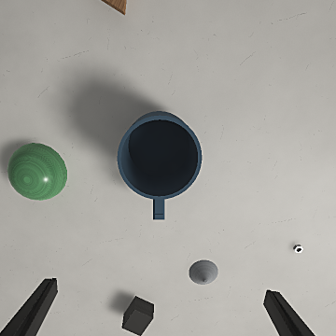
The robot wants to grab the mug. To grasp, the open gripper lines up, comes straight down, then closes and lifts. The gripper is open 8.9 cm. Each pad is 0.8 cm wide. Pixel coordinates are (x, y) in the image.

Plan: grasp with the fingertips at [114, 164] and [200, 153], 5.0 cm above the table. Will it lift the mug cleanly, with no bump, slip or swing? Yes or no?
Yes
